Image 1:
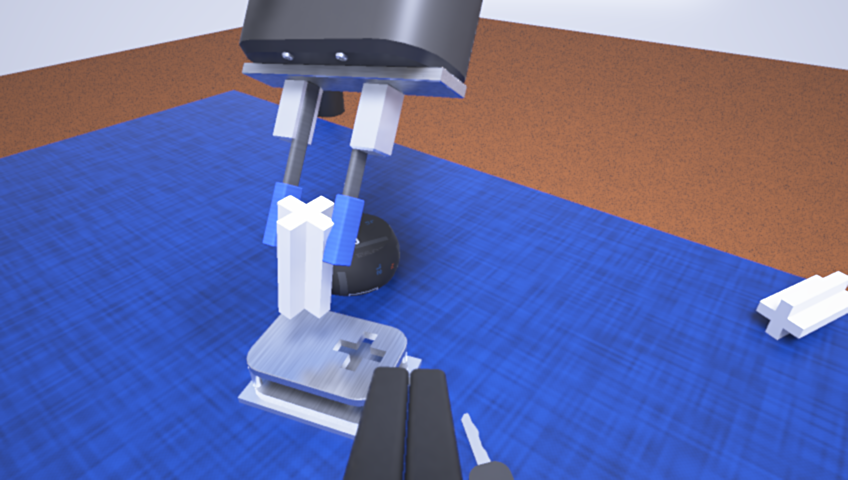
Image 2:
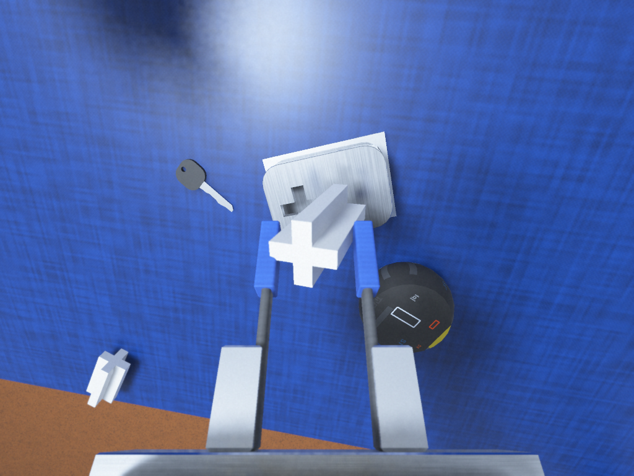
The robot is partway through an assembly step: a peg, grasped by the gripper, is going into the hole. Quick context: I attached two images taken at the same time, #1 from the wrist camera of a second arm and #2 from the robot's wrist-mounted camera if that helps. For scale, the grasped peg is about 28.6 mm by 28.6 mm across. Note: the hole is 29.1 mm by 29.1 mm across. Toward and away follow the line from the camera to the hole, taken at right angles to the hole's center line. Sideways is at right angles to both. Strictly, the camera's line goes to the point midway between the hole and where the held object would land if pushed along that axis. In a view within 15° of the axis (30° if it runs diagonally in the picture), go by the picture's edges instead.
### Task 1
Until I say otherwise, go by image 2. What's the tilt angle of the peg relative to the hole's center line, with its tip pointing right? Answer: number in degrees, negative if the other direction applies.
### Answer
+10
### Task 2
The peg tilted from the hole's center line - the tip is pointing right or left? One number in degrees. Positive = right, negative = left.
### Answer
+10
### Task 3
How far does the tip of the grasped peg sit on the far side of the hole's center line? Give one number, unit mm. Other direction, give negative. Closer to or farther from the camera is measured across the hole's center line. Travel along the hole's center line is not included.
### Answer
-18
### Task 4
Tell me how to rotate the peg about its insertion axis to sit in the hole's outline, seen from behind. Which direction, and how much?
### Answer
Counterclockwise, 13 degrees
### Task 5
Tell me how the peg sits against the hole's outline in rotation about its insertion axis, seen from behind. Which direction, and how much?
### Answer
Clockwise, 13 degrees
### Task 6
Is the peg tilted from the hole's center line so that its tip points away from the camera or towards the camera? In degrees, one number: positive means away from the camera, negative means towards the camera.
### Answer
-5
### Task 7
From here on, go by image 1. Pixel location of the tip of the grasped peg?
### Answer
(304, 300)
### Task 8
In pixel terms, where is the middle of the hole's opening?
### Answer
(359, 350)
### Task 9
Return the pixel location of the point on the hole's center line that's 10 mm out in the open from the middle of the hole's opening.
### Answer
(358, 337)
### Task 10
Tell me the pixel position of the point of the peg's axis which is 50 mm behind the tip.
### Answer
(306, 227)
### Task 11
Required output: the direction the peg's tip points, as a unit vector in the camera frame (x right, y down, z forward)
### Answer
[-0.17, 0.77, 0.62]
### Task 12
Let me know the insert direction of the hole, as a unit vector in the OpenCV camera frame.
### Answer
[0.01, 0.83, 0.55]
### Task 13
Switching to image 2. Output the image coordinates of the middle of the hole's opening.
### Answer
(302, 207)
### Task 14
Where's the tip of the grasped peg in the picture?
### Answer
(340, 209)
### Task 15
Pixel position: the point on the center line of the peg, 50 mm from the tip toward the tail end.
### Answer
(310, 245)
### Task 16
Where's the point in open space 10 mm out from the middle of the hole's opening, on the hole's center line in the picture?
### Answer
(299, 211)
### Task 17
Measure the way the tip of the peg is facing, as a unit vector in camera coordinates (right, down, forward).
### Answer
[0.32, -0.39, 0.87]
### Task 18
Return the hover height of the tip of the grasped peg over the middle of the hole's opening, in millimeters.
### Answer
31 mm
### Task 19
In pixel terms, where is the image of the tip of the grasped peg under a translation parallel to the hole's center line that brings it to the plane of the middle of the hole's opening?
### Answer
(342, 195)
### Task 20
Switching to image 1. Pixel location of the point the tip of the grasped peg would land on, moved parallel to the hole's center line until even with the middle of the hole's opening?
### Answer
(312, 341)
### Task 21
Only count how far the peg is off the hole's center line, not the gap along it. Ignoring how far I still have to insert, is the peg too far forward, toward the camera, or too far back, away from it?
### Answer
It's too far back.
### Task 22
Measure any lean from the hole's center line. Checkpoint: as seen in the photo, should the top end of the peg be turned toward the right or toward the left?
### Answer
left
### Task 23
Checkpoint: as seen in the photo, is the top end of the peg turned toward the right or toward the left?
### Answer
right
